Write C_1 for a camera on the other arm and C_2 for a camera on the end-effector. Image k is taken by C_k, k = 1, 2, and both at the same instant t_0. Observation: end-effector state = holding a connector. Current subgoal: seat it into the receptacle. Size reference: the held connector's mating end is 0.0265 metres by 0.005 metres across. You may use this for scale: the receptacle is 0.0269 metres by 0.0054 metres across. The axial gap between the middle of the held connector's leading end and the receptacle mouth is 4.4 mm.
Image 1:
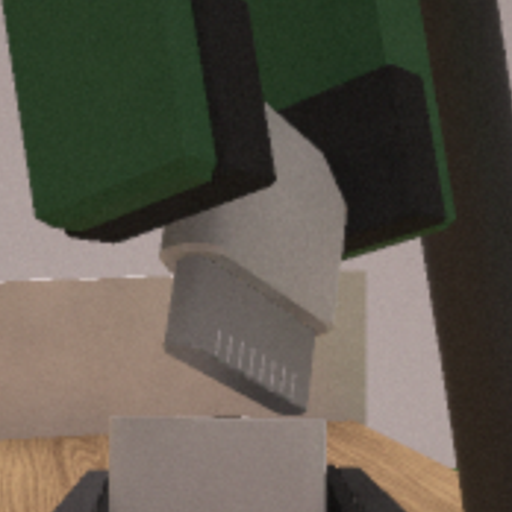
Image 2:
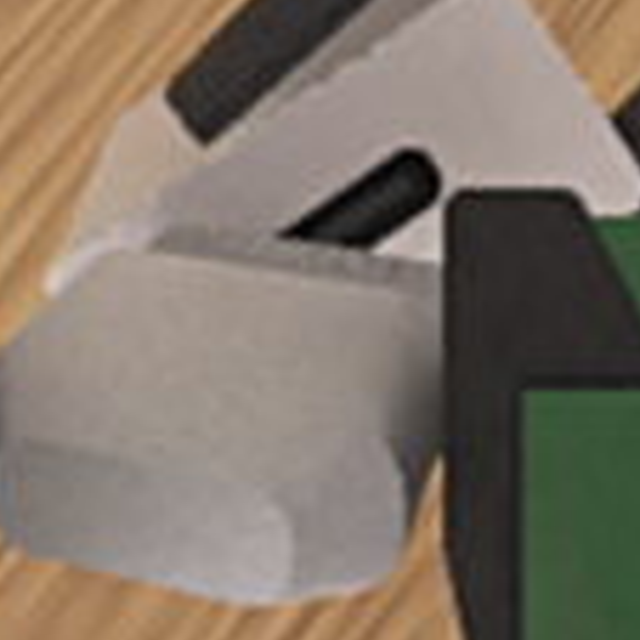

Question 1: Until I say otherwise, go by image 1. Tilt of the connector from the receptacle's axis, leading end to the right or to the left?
left

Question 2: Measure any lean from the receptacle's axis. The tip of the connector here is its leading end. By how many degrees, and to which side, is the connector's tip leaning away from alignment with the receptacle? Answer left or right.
7 degrees, left

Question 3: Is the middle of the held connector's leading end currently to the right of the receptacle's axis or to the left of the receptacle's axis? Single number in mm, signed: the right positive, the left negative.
-0.1

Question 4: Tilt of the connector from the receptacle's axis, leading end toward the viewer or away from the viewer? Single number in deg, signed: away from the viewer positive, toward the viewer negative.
-18

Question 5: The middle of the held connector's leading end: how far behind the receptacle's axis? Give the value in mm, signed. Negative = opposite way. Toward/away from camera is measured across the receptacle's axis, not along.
0.0

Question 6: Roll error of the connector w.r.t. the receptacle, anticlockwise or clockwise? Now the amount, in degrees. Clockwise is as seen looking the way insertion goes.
clockwise, 35°

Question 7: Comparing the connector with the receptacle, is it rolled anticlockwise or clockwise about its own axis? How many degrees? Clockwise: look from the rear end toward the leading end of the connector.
clockwise, 35°
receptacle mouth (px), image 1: x=239, y=417
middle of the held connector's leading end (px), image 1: x=238, y=383
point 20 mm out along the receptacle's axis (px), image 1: x=240, y=259
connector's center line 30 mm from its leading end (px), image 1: x=266, y=173
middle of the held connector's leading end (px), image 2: x=307, y=273
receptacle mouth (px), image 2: x=304, y=255
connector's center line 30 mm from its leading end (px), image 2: x=171, y=465
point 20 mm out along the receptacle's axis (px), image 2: x=311, y=343
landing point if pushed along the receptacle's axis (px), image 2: x=305, y=256
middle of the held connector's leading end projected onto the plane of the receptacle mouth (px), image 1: x=238, y=417
